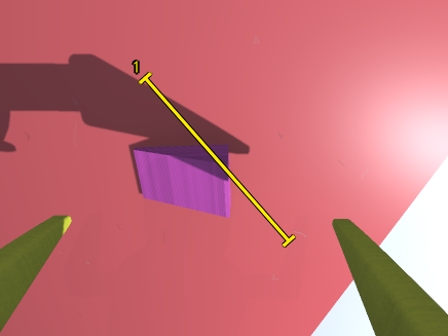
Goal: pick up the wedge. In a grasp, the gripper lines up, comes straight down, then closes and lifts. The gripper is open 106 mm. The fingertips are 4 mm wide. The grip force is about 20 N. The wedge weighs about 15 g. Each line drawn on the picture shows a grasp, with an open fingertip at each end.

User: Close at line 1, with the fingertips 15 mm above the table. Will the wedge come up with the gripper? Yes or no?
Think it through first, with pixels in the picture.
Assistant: Open fingertips: (145, 78) and (288, 240)
Way in: clear.
The fingers overlap it by 6 mm from their tips.
They meet a corner or a slope.
That's too steep for friction to hold.
Answer: No
